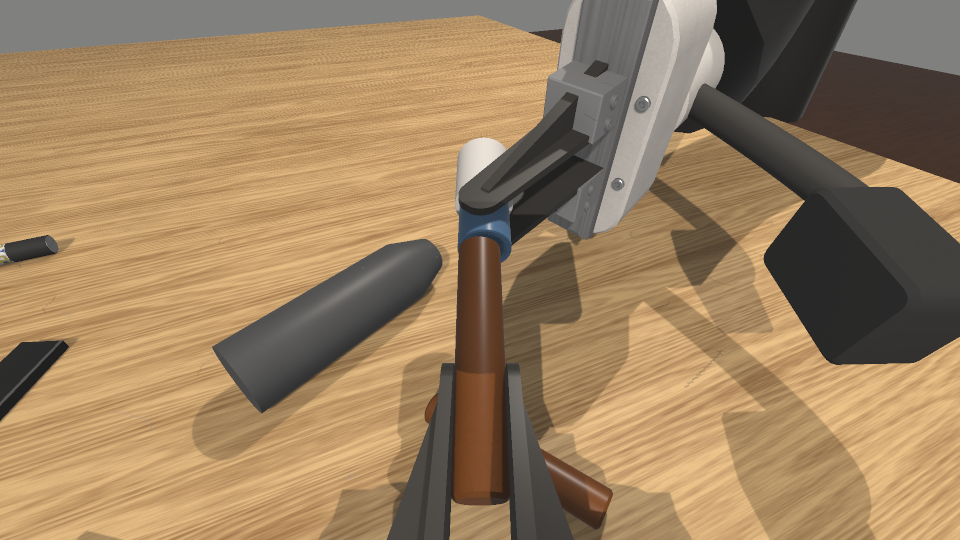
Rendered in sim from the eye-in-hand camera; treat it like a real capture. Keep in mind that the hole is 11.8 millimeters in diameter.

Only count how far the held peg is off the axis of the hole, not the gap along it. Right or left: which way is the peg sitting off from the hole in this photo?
left
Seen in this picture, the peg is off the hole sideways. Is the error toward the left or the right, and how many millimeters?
Toward the left, 1.5 mm
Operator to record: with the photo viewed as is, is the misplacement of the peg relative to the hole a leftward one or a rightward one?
Leftward
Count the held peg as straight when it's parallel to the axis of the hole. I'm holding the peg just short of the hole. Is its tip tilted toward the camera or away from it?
Toward the camera.
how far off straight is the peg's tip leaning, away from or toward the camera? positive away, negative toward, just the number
-4°
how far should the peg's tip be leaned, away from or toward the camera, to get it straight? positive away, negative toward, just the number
+4°
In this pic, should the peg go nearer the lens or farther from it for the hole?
Farther
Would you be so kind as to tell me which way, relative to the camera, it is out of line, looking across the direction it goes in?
Toward the camera
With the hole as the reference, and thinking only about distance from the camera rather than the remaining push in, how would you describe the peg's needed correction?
Further from the camera
